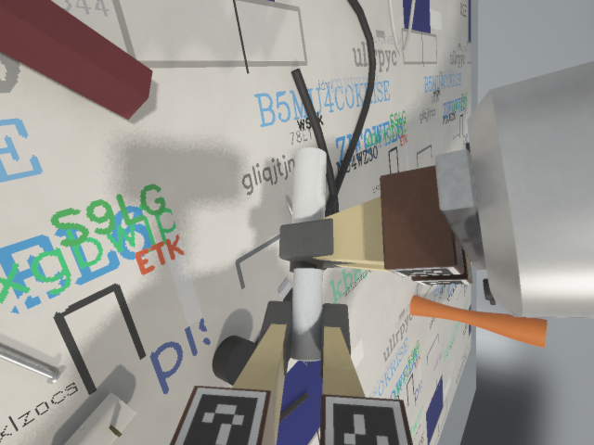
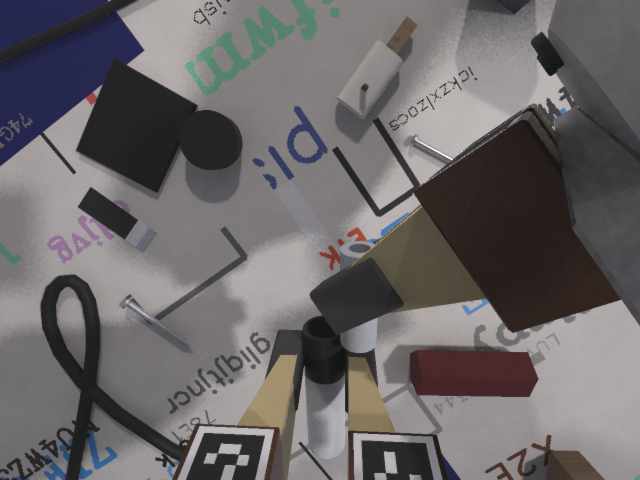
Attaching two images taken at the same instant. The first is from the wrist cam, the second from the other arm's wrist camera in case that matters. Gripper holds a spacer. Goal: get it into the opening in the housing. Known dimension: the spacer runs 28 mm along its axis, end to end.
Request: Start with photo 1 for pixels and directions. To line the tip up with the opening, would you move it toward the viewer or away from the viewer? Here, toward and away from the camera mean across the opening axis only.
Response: Away

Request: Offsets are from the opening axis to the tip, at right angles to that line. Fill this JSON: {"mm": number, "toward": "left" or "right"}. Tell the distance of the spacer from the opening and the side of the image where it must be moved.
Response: {"mm": 0.6, "toward": "left"}

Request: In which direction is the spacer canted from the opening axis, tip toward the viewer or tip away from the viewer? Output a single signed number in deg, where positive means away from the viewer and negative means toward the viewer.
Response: 0

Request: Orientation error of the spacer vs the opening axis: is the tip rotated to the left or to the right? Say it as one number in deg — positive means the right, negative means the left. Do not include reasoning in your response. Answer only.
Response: 0
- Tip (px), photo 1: [308, 269]
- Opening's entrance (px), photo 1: [306, 272]
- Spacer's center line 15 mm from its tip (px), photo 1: [306, 316]
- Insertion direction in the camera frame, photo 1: [0.04, -0.97, 0.24]
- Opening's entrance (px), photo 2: [323, 327]
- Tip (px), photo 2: [358, 341]
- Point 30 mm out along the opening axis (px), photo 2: [321, 230]
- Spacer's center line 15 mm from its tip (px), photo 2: [359, 293]
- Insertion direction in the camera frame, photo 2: [0.02, 0.92, 0.39]
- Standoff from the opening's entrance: 0.2 mm
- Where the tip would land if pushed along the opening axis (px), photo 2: [358, 341]
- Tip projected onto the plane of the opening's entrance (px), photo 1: [308, 269]
